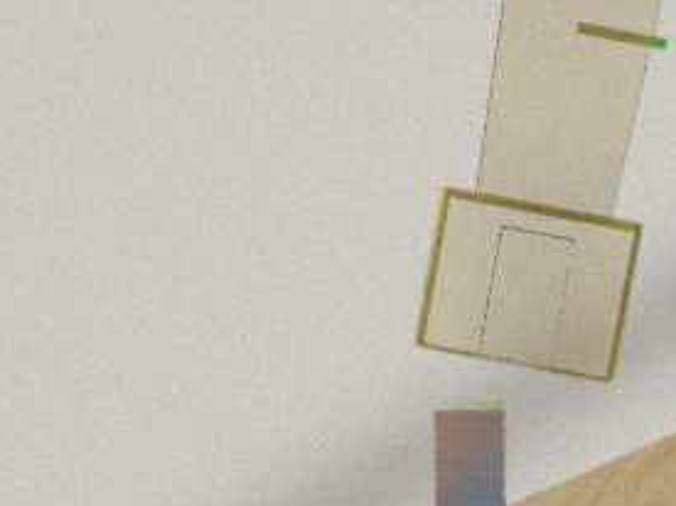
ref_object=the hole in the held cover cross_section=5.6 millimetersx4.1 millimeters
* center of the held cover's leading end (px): (514, 362)
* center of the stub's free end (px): (470, 404)
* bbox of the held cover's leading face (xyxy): [412, 343, 613, 383]
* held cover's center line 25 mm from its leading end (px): (575, 34)
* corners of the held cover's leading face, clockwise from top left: (412, 345), (424, 343), (606, 377), (613, 383)
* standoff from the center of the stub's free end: 2 mm
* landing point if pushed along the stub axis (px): (514, 392)
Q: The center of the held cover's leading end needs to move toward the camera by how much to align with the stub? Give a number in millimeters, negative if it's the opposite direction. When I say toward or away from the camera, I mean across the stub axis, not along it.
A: +5
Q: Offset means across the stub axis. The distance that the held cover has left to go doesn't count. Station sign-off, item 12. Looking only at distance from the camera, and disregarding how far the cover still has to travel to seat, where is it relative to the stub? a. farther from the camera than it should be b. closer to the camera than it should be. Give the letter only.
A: a
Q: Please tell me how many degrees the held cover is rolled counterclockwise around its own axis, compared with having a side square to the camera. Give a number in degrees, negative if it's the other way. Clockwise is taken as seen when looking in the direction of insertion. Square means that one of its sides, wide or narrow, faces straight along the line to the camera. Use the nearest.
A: -1
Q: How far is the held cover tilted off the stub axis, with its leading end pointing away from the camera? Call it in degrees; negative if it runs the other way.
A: -8
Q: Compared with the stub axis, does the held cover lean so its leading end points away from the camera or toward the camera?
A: toward
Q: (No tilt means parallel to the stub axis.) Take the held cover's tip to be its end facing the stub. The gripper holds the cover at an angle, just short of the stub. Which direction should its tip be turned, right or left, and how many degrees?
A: Right, 11 degrees
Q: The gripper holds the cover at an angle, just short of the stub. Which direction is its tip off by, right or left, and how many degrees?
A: Left, 11 degrees
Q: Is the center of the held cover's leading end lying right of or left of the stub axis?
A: right
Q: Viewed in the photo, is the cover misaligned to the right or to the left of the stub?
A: Right
